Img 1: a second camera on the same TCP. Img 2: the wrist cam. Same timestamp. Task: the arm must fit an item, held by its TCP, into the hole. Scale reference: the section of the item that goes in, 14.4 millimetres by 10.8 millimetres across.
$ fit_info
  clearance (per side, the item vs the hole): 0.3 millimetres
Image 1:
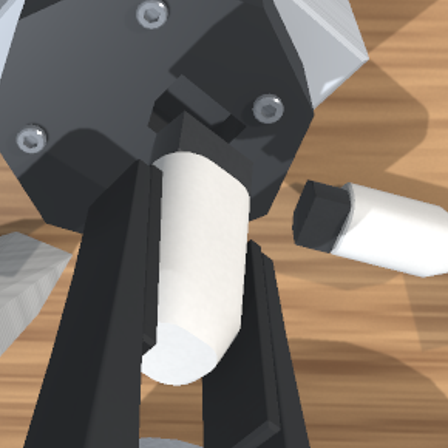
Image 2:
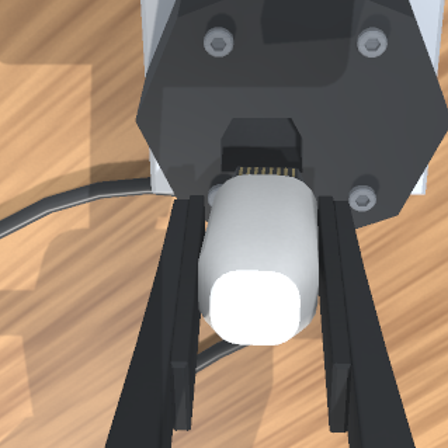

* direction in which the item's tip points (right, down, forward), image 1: [0.12, -0.63, 0.77]
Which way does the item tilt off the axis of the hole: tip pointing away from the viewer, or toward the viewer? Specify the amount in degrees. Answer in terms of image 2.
away, 12 degrees
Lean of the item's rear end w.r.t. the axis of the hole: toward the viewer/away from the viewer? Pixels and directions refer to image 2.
toward
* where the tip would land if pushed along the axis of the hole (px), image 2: (267, 154)
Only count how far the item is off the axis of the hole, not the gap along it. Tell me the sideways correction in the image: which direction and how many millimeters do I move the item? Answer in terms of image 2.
Left, 1.0 mm
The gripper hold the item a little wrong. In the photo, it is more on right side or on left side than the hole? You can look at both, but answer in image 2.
Right side
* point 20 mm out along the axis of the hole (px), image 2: (261, 208)
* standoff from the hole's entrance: 13.8 mm
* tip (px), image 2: (267, 197)
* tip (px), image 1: (196, 153)
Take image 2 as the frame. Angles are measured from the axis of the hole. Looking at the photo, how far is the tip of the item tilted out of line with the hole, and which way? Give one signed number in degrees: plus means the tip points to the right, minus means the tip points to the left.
3°
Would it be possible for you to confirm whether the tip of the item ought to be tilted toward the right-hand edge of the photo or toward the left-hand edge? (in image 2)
It ought to be tilted toward the left-hand edge.
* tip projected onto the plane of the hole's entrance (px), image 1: (195, 111)
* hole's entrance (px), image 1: (192, 122)
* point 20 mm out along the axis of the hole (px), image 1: (193, 186)
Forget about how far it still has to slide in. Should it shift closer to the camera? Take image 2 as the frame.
Yes
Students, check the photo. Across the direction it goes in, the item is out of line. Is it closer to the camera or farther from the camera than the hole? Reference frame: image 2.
Farther
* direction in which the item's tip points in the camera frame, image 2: [0.07, -0.29, 0.95]
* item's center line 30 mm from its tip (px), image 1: (175, 300)
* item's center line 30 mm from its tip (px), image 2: (258, 276)
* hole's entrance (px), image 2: (261, 145)
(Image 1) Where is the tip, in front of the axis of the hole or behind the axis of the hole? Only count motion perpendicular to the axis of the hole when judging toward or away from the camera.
in front
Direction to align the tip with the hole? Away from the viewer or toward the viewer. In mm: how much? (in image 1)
away, 2.1 mm
